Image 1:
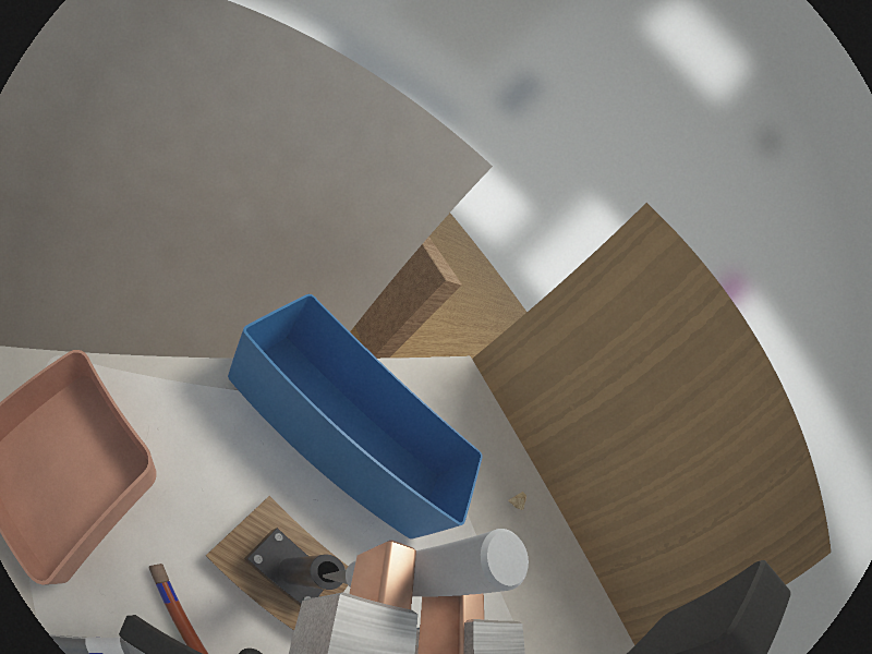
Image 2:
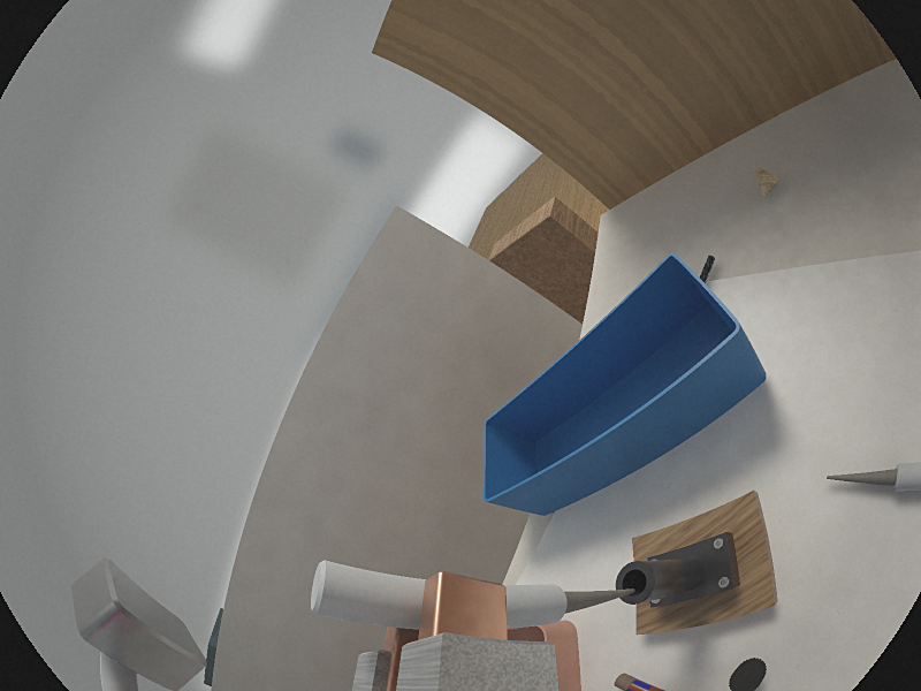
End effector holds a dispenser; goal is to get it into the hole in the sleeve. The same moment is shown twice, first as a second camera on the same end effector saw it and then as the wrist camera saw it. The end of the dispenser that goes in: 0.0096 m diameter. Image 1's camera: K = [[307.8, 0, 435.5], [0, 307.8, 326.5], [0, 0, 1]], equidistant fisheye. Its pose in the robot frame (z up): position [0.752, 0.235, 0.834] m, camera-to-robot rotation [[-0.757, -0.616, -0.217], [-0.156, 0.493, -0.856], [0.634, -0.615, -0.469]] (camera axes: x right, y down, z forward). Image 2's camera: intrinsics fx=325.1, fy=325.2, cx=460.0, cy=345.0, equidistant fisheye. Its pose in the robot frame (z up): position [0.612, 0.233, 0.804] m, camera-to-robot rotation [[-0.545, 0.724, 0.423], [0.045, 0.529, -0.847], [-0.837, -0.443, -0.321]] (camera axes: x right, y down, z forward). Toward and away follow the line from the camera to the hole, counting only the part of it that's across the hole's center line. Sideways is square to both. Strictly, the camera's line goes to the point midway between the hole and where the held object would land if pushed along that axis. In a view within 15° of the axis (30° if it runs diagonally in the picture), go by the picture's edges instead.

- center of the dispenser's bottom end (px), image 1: x=324, y=576
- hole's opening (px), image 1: x=328, y=572
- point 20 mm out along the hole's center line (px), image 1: x=343, y=571
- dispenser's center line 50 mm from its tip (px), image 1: x=361, y=576
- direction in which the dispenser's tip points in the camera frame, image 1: [-0.58, 0.64, 0.51]
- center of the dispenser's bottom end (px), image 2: x=633, y=590
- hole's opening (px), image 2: x=634, y=582
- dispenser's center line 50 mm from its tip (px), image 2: x=554, y=603
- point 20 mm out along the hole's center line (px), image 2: x=610, y=585
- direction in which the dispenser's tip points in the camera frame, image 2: [0.87, 0.38, 0.32]
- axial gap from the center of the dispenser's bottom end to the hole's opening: 0 mm
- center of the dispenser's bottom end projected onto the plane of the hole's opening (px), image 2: x=633, y=590
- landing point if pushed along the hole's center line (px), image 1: x=324, y=576
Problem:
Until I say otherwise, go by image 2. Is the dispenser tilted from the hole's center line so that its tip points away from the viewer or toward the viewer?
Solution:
toward
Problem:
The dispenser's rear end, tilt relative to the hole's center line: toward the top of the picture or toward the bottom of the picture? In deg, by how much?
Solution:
down, 2.8°
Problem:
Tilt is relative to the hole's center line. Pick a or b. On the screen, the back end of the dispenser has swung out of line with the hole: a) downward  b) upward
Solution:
a
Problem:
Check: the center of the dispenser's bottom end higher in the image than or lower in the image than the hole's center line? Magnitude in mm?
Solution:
lower, 4 mm
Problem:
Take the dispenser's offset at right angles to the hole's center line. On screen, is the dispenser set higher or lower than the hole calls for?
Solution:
lower
